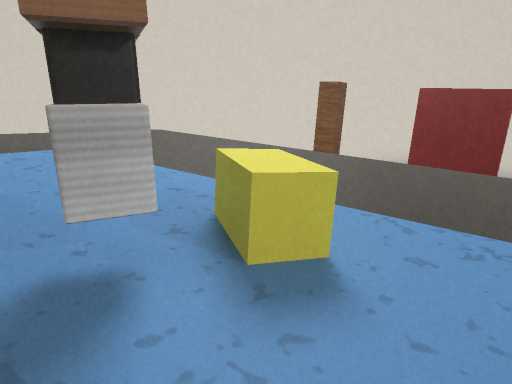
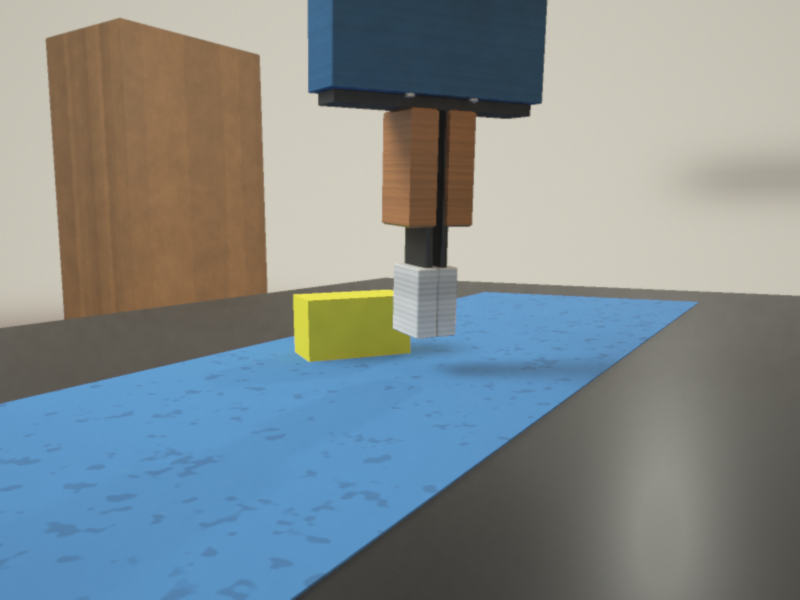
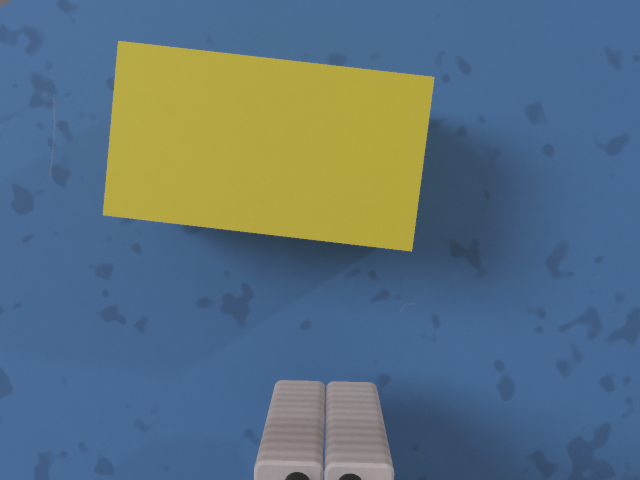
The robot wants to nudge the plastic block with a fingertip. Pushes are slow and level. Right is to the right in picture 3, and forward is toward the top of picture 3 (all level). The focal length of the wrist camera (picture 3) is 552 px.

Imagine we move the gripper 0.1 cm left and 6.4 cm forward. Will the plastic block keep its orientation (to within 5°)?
No
